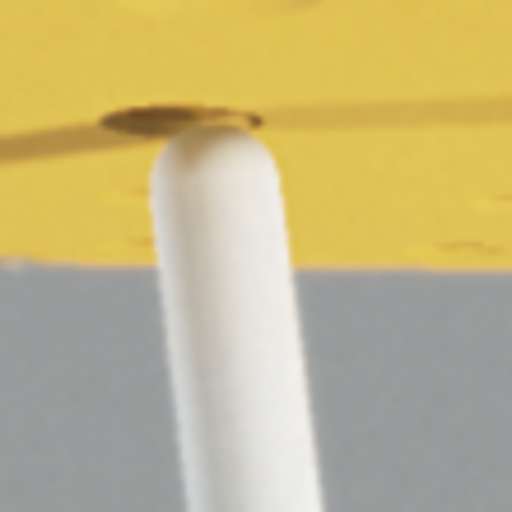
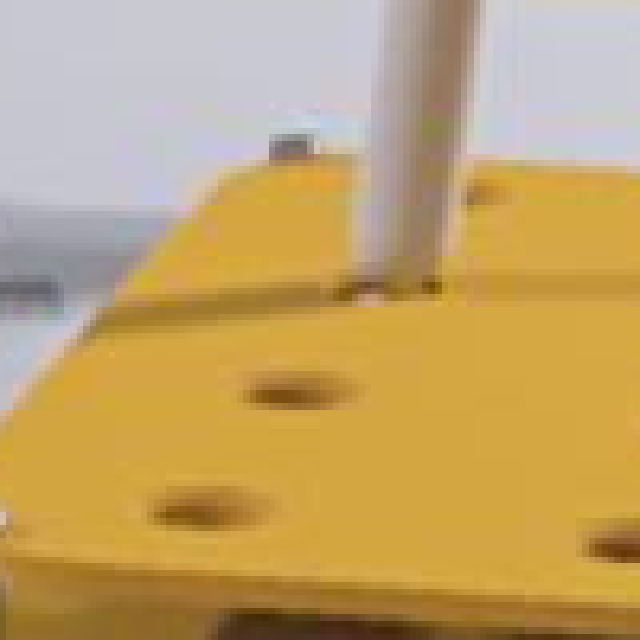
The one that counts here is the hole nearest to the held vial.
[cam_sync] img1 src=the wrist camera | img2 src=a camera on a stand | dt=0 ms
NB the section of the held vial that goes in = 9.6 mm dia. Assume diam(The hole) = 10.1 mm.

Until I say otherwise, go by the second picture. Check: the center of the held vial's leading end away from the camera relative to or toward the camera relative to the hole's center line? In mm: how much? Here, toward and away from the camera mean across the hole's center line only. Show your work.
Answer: The second picture: tip at (396, 282), hole at (375, 285)
The first picture: tip at (206, 125), hole at (181, 122)
Let g be the gap along the axis, d the offset away from the second picture's camera, and s the offset to the right in the second picture
s ≈ 1.9 mm
In the second picture it looks 0.3 mm out along the axis: 0.96 g + 0.26 d = 0.3
In the first picture it looks 0.2 mm out along the axis: 0.98 g - 0.2 d - 0.03 s = 0.2
Solving: g = 0.3 mm, d = 0.1 mm
Final answer: away, 0.1 mm
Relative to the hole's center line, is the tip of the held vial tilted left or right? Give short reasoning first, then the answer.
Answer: Tip at (396, 282)
20 mm back along its center line: (426, 72)
If it were straight, that would be at (399, 70)
The difference has a component of 27.6 px right
At about 11.08 px/mm, that's 27.6 / 11.08 = 2.5 mm
Its rear end leans asin(2.5 / 20) = 7° that way, so its tip points left
Final answer: left
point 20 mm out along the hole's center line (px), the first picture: (180, 391)
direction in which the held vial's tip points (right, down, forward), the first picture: [-0.12, -0.99, 0.08]
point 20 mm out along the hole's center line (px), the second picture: (377, 72)
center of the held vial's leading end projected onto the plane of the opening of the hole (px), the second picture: (396, 285)
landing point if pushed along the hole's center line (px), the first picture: (206, 121)
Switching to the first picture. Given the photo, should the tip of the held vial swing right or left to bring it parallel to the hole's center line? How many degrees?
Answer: right, 7°
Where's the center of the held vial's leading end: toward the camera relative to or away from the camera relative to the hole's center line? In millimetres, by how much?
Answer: toward, 0.3 mm
